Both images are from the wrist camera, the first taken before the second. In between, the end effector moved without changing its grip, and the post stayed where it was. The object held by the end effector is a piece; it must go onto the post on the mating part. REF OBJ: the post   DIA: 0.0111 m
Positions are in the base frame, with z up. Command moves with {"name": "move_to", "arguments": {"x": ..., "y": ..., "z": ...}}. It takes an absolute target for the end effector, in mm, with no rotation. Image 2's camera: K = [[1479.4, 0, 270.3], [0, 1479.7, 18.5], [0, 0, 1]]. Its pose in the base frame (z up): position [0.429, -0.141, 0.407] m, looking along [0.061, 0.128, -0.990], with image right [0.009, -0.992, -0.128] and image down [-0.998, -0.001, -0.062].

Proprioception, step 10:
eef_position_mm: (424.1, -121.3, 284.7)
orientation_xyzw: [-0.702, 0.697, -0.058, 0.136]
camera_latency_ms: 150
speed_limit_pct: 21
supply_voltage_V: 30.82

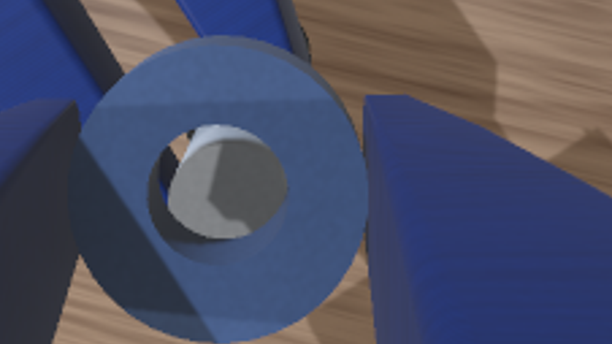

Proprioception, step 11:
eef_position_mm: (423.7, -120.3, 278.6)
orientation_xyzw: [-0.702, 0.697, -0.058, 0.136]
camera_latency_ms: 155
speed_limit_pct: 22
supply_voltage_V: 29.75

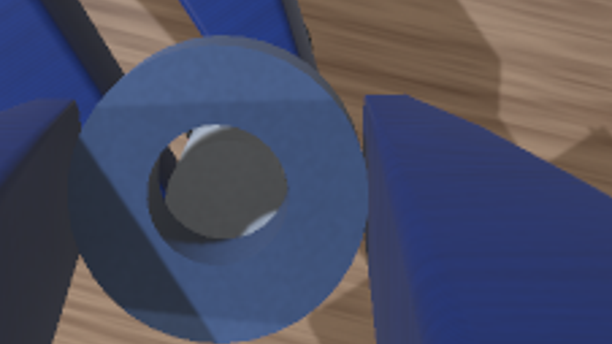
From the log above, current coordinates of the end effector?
(423.7, -120.3, 278.6)
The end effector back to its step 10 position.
{"name": "move_to", "arguments": {"x": 424.1, "y": -121.3, "z": 284.7}}
